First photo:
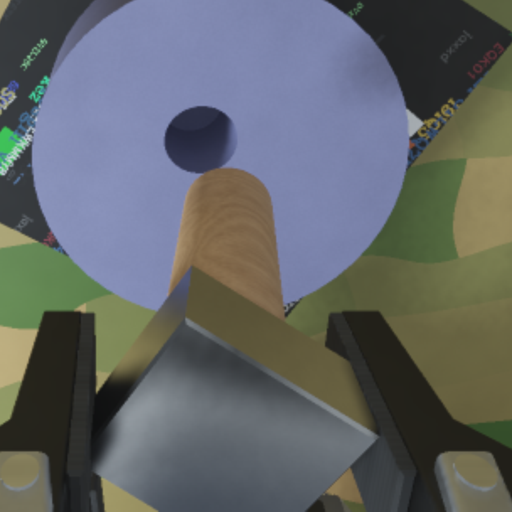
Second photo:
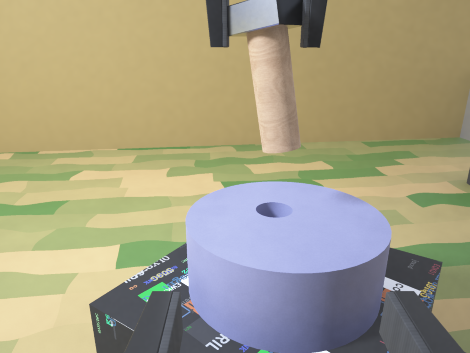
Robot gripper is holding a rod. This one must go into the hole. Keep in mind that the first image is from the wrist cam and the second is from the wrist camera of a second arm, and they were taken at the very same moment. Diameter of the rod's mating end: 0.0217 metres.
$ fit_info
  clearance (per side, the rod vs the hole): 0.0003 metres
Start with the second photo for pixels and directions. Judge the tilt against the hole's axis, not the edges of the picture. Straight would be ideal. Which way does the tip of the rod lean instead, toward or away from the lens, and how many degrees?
Toward the lens, 3°
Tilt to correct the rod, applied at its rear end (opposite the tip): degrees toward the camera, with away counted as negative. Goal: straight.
3°
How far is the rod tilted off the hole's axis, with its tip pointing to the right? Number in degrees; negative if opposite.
9
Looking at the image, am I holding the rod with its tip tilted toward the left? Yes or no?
No
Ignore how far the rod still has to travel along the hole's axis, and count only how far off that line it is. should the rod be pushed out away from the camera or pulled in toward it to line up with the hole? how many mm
pushed out away from the camera, 1.1 mm
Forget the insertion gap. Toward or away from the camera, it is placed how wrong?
Too much toward the camera
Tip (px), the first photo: (227, 207)
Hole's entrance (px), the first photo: (200, 140)
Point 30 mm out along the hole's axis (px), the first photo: (213, 187)
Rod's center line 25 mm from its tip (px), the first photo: (226, 258)
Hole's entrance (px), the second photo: (274, 209)
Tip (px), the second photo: (281, 148)
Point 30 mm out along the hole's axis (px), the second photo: (276, 162)
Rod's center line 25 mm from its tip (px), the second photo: (276, 104)
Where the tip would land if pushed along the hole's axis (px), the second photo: (278, 210)
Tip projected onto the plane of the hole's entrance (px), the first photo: (209, 144)
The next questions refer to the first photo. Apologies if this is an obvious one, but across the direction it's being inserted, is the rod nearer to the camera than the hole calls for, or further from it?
further
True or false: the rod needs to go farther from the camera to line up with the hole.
False
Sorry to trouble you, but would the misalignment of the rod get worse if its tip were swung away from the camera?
Yes
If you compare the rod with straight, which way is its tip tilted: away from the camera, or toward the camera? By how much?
Away from the camera, 6 degrees
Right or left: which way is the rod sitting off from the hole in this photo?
right
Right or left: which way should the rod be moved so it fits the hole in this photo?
left
